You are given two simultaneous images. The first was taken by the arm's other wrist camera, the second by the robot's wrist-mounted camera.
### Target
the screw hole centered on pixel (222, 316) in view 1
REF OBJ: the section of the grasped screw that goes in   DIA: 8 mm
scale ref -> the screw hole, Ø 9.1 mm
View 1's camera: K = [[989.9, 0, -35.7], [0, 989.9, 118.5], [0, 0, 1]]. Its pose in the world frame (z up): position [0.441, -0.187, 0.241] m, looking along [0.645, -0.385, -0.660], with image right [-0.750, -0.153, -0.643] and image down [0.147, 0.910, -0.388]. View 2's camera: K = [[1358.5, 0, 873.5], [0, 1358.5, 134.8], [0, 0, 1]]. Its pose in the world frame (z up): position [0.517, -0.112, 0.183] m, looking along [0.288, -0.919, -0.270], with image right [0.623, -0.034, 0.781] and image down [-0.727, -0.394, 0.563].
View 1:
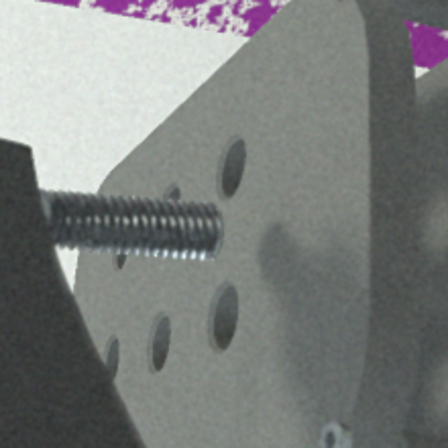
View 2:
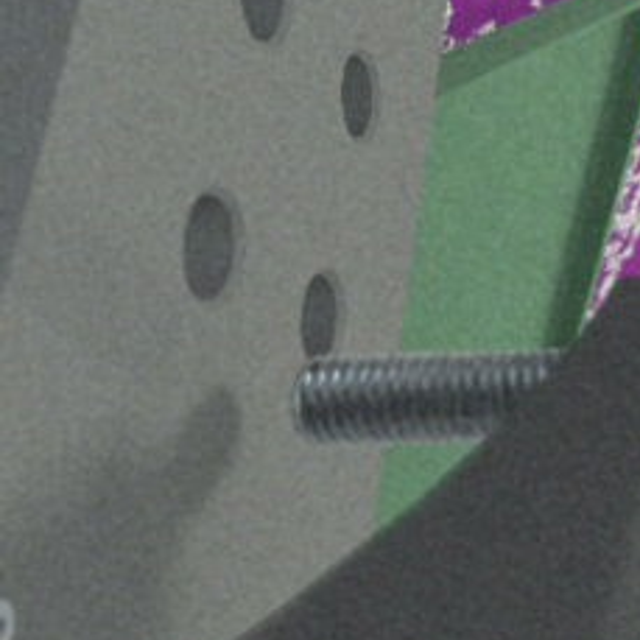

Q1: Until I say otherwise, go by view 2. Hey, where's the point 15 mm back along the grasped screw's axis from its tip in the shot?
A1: [476, 397]
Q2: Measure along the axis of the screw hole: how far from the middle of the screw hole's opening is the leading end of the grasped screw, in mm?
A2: 7.1 mm
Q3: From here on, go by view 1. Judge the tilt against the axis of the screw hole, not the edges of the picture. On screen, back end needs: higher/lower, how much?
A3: Higher, 7°
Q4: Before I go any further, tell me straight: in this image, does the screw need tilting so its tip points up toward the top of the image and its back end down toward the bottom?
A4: No
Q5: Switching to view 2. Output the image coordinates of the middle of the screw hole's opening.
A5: [216, 247]
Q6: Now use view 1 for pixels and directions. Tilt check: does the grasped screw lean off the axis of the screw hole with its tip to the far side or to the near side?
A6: Far side
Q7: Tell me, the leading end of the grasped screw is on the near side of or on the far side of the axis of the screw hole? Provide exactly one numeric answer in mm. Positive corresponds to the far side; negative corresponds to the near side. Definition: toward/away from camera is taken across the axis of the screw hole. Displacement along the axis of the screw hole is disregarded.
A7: -8.5
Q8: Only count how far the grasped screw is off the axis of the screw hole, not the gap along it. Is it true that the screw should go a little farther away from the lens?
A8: Yes
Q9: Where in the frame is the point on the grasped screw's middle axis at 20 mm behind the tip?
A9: [68, 220]
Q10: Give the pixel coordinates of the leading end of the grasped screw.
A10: [212, 231]
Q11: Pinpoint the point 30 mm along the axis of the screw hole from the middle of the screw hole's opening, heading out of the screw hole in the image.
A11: [19, 275]
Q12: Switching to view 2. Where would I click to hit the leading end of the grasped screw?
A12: [315, 400]
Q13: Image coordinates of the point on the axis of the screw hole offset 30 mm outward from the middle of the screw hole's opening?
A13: [564, 244]
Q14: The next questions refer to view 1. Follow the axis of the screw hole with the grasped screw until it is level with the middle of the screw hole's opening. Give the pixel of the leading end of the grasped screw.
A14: [261, 242]
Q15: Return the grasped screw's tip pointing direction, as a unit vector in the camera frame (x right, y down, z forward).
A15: [0.98, 0.09, 0.18]
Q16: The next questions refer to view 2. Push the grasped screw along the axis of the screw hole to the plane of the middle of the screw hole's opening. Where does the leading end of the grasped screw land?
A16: [236, 400]
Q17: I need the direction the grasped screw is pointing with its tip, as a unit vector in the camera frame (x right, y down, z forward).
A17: [-0.99, 0.05, 0.16]
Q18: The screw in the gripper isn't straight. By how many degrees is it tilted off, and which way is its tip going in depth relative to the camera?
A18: 8°, tip away from the camera
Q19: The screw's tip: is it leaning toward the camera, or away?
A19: away
